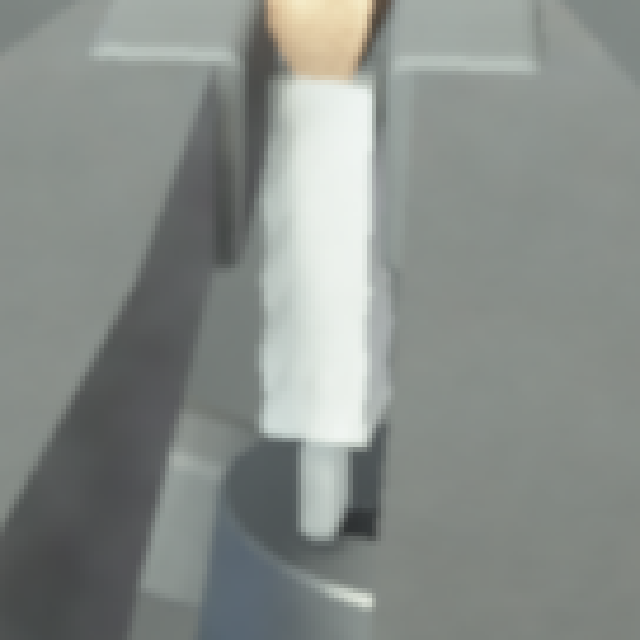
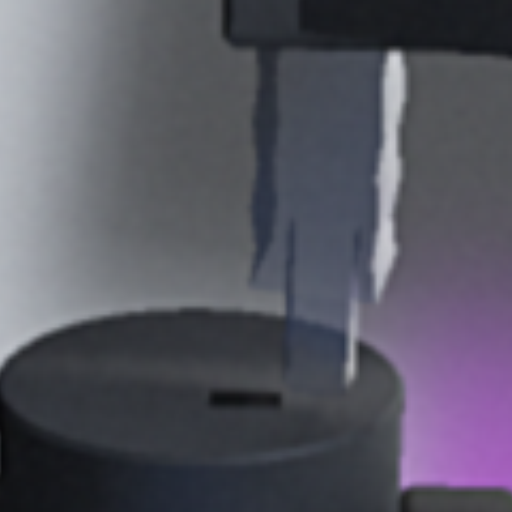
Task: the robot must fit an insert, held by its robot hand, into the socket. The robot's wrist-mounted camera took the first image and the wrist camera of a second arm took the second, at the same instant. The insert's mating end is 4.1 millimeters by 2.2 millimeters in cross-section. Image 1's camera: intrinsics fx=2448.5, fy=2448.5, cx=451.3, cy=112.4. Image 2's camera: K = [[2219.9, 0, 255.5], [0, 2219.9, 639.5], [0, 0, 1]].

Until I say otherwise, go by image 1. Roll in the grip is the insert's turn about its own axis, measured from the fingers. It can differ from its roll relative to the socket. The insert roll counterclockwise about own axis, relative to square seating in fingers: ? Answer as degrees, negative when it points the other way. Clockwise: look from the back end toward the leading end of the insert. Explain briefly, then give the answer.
Across its leading end, its midline runs from (312, 526) to (336, 529)
Square in the fingers, that would run from (311, 527) to (336, 527)
So it's rolled about 10° clockwise
Final answer: -10
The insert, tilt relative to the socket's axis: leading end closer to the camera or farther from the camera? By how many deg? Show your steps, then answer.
If it were straight, the insert would be seen about 62° from end-on
It's seen about 62° from end-on
Its back end leans 62 - 62 = 0°
Final answer: 0°
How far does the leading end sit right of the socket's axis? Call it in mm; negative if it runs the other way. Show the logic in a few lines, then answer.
Leading end at (324, 527), socket at (359, 521)
Gap along the axis ≈ 1.7 mm
Pushed straight in, it lands at (320, 549)
Its miss has a component of 34.1 px left
Scale that way ≈ 14.79 px/mm
Offset = 34.1 / 14.79 = 2.3 mm
Final answer: -2.3
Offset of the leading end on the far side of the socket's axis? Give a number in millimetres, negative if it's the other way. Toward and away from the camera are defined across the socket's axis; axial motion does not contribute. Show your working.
Image 1: leading end at (324, 527), socket at (359, 521)
Image 2: leading end at (318, 390), socket at (243, 398)
Let g be the gap along the axis, d the offset away from image 1's camera, and s the offset to the right in image 1
s ≈ -2.3 mm
In image 1 it looks -0.8 mm out along the axis: 0.88 g + 0.47 d = -0.8
In image 2 it looks 4.7 mm across the axis (right is positive): -1.0 d + 0.06 s = 4.7
Solving: g = 1.7 mm, d = -4.8 mm
Final answer: -4.8
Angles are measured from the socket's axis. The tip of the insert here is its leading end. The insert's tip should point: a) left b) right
a
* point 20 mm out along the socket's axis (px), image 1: (407, 254)
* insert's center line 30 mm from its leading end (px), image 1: (332, 99)
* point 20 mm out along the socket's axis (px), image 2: (248, 90)
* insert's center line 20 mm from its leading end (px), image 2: (329, 88)
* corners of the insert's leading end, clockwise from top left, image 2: (296, 381), (344, 387), (339, 399), (291, 393)
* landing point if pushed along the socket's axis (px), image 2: (317, 415)
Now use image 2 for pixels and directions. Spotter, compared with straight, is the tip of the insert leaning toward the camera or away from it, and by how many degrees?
Away from the camera, 8°
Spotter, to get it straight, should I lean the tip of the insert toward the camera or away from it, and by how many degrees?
Toward the camera, 8°
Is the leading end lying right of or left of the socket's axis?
right
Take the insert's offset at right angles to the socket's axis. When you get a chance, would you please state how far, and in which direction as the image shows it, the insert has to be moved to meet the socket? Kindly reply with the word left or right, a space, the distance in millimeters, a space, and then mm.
left 4.7 mm
